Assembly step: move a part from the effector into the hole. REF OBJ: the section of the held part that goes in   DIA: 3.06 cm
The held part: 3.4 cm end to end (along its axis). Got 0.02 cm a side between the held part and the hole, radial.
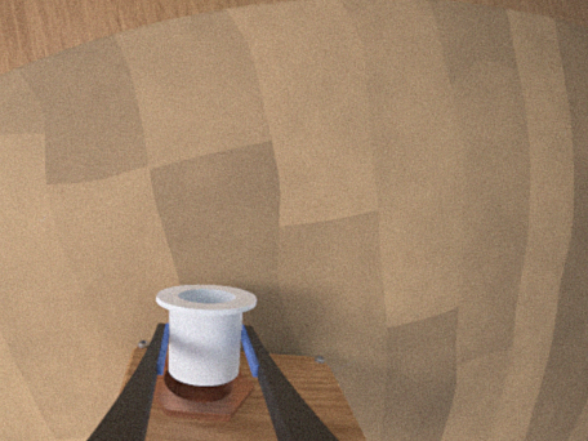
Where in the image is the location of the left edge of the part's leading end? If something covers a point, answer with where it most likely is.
[169, 367]
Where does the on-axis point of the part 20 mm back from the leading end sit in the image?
[205, 327]
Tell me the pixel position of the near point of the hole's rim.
[195, 402]
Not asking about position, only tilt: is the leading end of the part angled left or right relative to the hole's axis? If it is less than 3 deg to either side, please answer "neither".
right
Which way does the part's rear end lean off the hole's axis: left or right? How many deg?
6 deg left
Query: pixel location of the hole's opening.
[198, 380]
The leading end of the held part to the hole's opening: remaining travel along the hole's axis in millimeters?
4.6 mm
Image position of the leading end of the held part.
[203, 369]
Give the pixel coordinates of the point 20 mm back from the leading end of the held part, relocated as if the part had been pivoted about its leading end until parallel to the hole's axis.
[209, 330]
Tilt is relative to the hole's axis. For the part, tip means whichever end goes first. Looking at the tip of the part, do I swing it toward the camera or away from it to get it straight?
Away
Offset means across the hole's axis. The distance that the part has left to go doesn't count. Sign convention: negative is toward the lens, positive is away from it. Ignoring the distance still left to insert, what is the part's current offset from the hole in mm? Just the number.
2.5
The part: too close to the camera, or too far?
Too far
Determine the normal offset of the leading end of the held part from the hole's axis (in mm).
2.9
